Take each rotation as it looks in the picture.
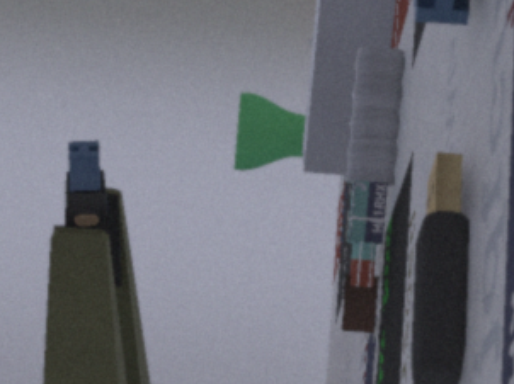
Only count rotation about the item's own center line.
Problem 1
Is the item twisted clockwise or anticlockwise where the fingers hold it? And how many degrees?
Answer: 10.9° anticlockwise
